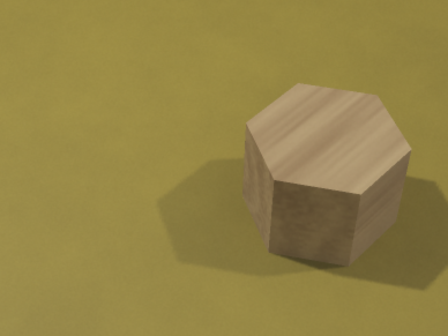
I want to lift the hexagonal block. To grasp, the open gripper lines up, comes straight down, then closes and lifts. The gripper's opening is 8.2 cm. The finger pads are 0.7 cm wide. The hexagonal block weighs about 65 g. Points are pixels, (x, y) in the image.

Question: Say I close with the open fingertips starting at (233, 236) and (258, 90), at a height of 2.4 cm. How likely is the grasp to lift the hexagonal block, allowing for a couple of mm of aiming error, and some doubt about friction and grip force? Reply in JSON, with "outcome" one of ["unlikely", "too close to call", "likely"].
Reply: {"outcome": "unlikely"}
